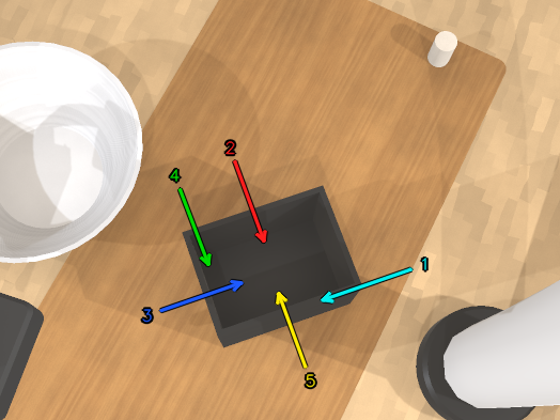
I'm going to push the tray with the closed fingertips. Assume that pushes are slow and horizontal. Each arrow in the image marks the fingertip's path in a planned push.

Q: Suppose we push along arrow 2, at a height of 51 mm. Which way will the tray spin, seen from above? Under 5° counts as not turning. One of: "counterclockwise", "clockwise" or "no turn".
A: no turn
